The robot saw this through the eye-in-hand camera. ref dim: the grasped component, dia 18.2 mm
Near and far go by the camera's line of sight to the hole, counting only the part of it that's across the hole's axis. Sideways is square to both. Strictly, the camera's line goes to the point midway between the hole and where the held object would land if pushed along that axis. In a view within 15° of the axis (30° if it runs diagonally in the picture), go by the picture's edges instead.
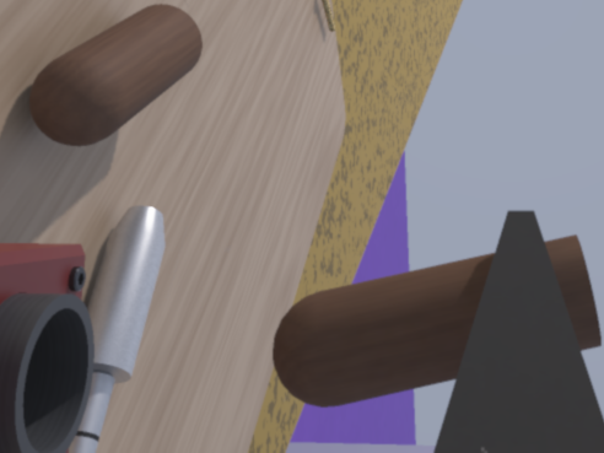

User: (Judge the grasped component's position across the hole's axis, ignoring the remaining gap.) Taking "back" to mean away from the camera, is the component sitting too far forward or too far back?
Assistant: too far back

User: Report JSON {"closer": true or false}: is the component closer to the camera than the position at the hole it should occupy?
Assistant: {"closer": false}

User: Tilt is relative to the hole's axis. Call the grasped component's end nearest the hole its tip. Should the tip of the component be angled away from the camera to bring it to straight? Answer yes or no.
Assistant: yes

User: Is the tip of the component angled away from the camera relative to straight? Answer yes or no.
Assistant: no

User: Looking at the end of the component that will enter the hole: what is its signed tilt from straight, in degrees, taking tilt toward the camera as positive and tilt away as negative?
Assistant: 2°

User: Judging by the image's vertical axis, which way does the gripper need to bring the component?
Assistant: Down

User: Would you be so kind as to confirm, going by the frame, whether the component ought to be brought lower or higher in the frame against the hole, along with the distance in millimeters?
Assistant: Lower, 3.5 mm

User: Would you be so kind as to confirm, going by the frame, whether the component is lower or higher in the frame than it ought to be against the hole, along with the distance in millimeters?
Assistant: Higher, 3.5 mm

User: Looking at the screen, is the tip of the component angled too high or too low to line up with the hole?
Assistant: Too low

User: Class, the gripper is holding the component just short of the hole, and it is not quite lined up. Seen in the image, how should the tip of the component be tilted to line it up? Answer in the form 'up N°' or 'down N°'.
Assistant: up 13°
